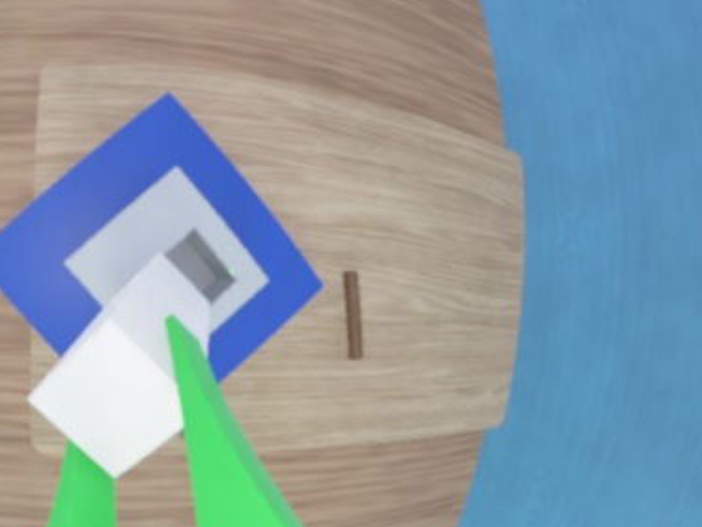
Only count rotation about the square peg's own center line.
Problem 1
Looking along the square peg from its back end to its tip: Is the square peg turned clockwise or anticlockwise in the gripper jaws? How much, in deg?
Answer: Anticlockwise, 5°

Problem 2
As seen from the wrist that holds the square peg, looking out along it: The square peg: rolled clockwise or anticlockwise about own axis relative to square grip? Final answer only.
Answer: Anticlockwise

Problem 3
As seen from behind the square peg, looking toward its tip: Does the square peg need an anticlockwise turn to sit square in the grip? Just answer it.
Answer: No
